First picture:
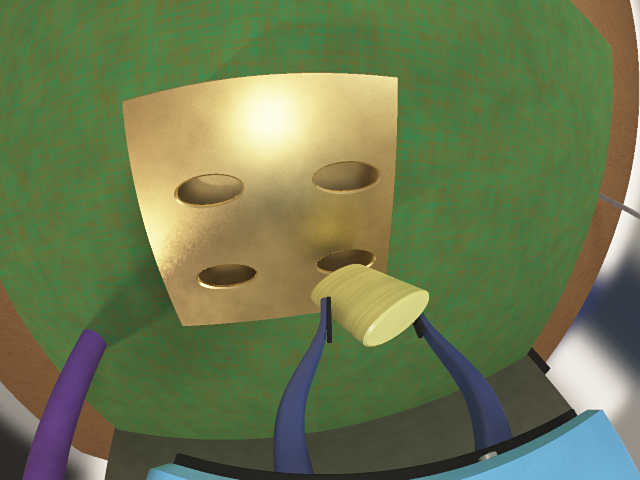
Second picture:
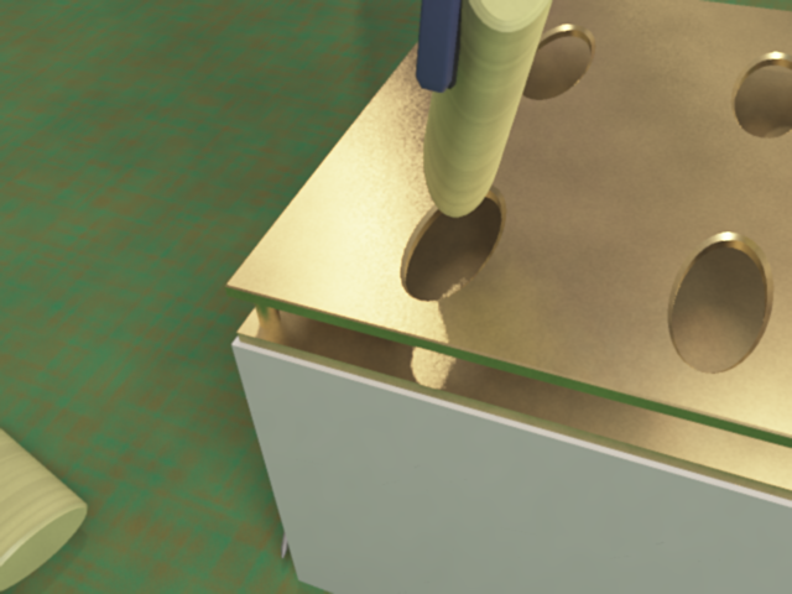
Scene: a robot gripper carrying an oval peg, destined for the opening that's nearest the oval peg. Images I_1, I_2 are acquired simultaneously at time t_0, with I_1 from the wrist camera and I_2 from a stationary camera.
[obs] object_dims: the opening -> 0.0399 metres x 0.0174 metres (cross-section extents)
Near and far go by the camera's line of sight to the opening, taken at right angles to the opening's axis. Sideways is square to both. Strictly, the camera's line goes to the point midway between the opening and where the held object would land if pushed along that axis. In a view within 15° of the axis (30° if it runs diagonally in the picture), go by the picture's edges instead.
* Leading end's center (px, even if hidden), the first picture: (338, 282)
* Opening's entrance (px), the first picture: (346, 262)
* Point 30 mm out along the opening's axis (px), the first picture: (361, 289)
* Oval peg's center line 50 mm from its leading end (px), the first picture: (391, 313)
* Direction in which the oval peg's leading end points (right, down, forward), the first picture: [-0.43, -0.13, 0.89]
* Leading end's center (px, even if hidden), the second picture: (462, 142)
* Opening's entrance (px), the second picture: (454, 237)
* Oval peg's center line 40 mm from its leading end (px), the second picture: (496, 8)
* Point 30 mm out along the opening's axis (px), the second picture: (451, 122)
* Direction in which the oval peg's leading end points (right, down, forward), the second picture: [-0.08, 0.43, 0.90]
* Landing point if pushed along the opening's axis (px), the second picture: (463, 208)
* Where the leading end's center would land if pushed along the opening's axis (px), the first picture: (331, 266)
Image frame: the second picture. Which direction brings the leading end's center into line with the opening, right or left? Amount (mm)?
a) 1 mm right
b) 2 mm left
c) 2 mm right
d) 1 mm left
b
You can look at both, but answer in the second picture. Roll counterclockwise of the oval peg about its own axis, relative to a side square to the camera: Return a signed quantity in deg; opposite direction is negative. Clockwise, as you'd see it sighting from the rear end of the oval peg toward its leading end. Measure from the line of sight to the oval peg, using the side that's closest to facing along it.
+5
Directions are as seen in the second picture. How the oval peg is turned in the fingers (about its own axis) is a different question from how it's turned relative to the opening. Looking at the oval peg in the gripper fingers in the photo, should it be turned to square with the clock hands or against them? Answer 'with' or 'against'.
with
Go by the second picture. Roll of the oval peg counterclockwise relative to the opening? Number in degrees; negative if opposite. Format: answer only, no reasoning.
+15
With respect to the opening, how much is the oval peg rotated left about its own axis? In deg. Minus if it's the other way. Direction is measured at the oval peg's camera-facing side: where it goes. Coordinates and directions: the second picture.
-15
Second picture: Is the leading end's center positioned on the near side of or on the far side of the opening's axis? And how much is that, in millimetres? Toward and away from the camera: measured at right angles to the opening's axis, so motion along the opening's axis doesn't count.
Far side, 10 mm
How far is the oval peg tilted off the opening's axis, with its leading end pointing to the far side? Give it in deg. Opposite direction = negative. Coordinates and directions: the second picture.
+20
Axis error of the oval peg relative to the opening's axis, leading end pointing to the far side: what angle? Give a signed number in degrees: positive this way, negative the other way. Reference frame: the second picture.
+20
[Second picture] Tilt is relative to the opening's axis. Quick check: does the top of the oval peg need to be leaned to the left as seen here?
Yes.
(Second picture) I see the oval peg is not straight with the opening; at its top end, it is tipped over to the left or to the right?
It is tipped to the right.
